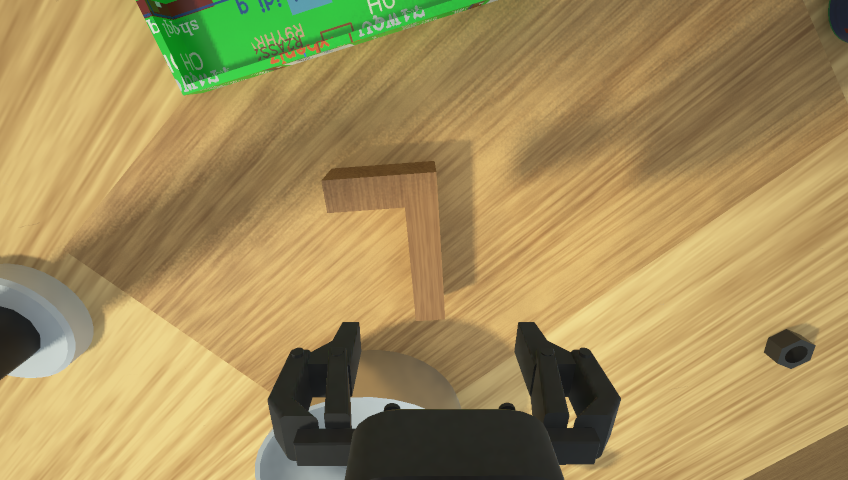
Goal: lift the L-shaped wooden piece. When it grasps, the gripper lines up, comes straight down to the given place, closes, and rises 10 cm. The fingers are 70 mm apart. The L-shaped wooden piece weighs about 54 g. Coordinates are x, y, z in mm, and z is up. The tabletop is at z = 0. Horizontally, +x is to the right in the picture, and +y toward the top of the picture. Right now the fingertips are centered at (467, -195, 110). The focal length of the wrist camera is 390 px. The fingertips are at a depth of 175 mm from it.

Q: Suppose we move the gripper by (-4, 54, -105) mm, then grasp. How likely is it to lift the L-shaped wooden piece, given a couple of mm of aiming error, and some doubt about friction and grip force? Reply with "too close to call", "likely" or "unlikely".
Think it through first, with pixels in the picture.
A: Open fingertips: (369, 163) and (479, 164)
Their height above the table: 5 mm
Way in: a finger hits the L-shaped wooden piece at (364, 186).
Answer: unlikely
